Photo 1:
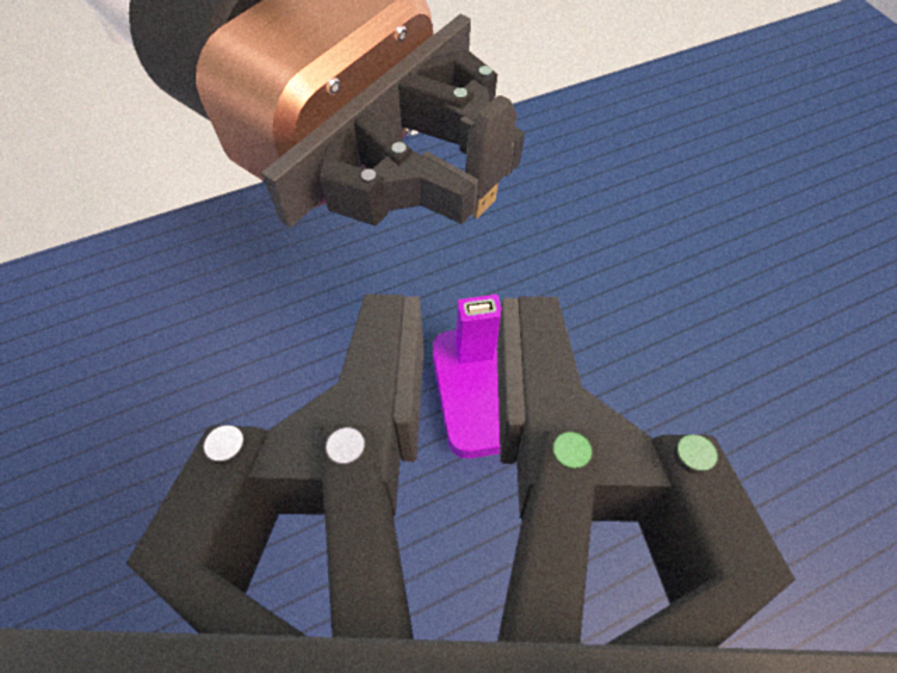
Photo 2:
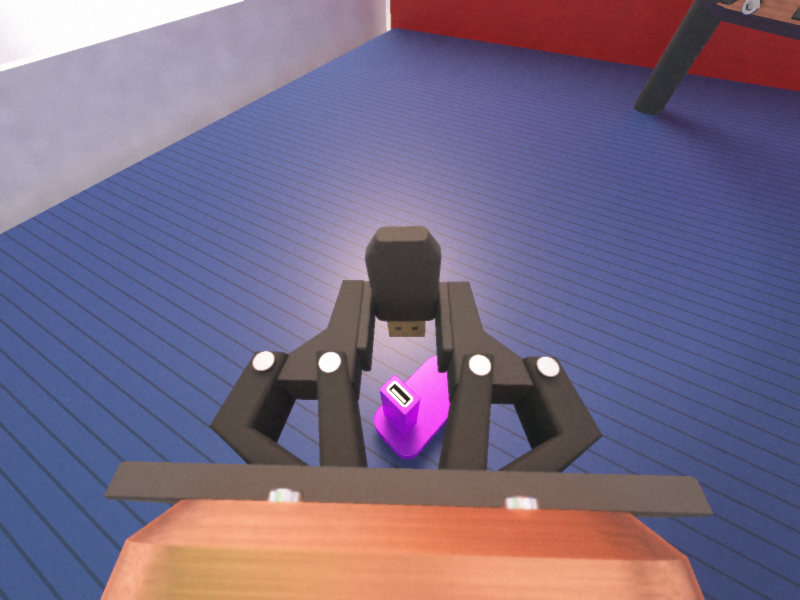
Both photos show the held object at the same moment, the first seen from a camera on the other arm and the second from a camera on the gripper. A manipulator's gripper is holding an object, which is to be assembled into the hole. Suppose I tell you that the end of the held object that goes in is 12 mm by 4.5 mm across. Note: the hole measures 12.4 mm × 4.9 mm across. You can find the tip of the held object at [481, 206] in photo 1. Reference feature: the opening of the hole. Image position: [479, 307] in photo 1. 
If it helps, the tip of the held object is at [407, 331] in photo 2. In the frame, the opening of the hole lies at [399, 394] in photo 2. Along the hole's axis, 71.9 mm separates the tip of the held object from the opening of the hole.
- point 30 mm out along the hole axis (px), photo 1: [484, 271]
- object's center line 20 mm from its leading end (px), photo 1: [487, 164]
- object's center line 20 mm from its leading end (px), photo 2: [405, 295]
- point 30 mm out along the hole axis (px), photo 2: [399, 371]
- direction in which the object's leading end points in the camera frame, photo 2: [0.05, 0.59, 0.80]
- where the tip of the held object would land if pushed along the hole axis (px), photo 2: [405, 399]
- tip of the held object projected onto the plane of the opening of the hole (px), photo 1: [471, 308]
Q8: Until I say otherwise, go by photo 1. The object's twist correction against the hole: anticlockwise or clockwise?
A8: The twist correction is clockwise.
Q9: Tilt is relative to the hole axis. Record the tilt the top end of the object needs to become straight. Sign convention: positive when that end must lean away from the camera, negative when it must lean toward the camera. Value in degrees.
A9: -2°
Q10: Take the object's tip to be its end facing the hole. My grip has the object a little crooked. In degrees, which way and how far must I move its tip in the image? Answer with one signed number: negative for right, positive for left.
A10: -2°
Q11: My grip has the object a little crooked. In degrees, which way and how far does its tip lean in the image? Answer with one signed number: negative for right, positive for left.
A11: 2°
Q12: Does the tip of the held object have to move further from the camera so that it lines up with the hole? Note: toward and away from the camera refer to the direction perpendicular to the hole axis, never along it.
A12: yes
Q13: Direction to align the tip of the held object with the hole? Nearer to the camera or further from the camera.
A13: further
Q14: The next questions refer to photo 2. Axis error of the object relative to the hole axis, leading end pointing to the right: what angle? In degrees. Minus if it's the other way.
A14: 2
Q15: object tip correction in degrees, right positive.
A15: -2
